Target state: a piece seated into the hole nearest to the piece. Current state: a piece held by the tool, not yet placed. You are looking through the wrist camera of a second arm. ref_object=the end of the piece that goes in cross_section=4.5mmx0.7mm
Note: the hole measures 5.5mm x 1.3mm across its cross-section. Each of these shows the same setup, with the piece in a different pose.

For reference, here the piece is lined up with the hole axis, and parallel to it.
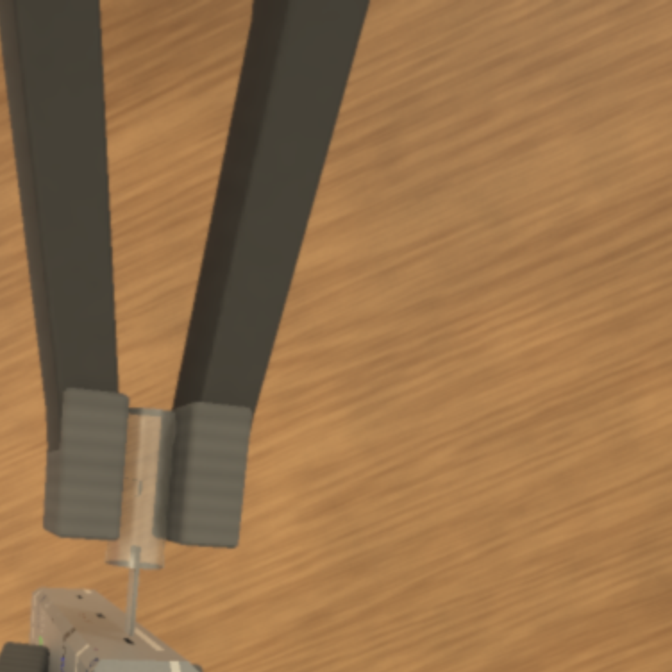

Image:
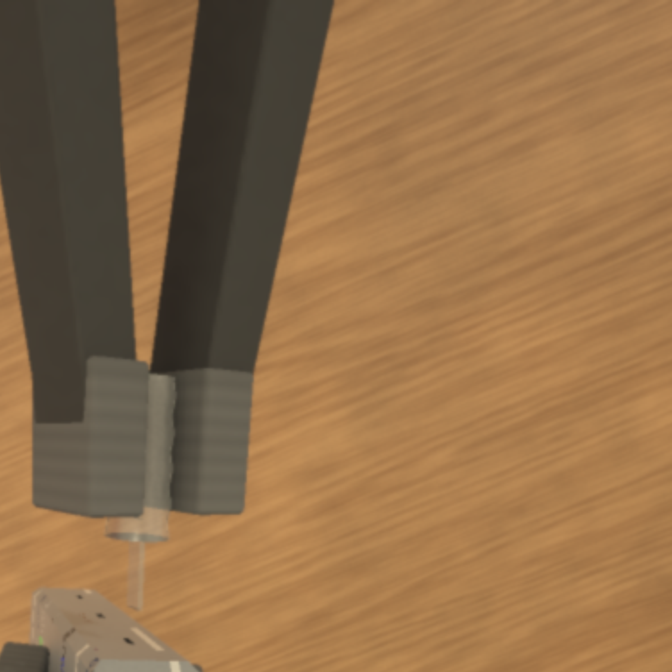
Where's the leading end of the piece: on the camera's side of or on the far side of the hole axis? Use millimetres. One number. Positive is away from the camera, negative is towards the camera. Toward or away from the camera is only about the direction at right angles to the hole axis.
-2
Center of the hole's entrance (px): (128, 641)

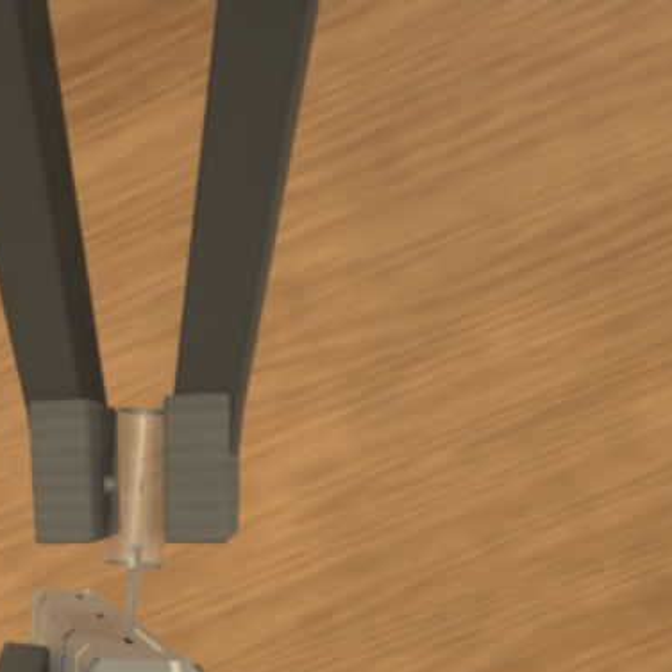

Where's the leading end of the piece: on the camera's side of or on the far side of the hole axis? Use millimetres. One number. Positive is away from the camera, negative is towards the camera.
0
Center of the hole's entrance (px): (128, 641)

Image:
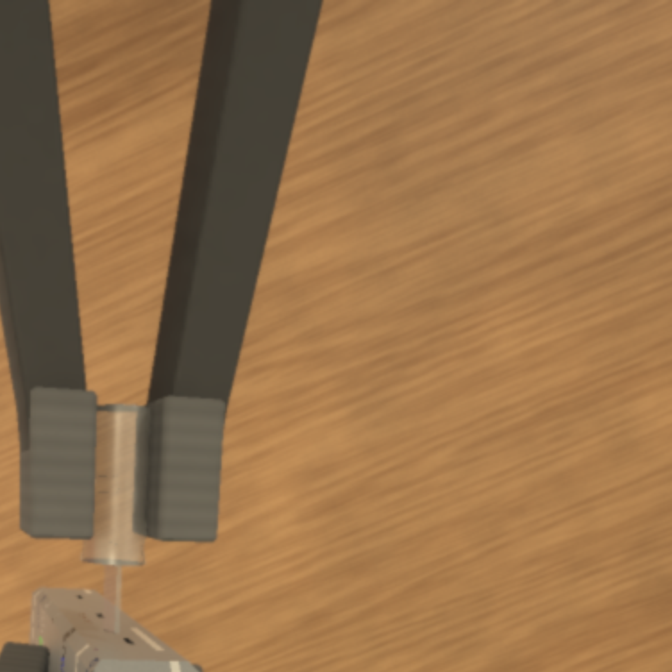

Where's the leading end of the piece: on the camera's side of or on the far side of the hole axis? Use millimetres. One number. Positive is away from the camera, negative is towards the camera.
-1
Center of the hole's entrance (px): (128, 641)

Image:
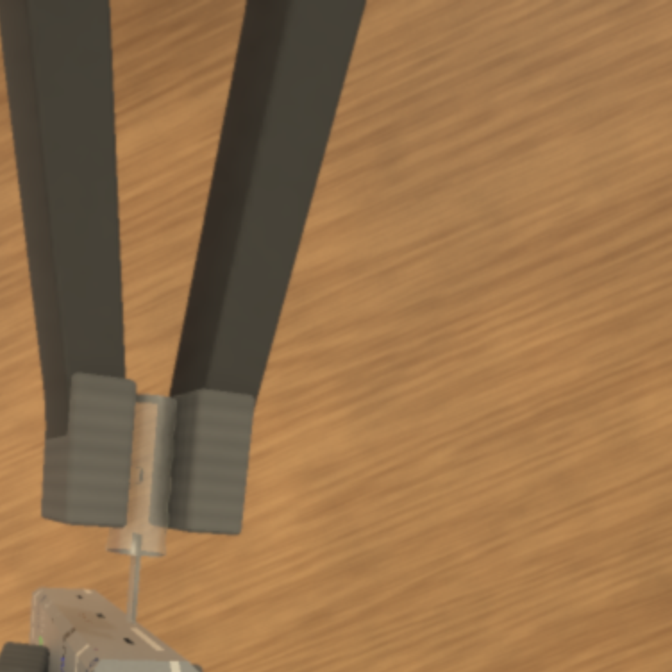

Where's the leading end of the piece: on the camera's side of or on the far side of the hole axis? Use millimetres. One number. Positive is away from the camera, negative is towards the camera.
0
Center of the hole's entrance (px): (128, 641)

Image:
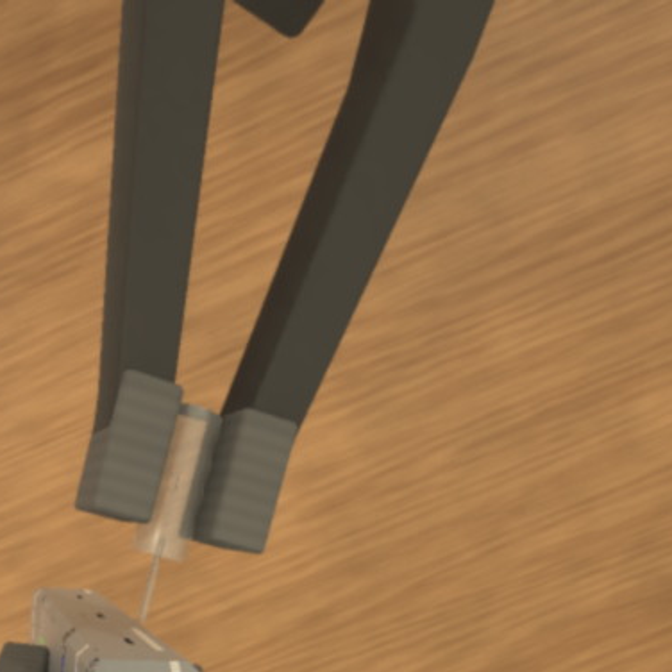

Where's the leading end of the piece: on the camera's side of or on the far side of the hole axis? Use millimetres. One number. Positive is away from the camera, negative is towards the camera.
2
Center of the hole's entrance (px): (128, 641)
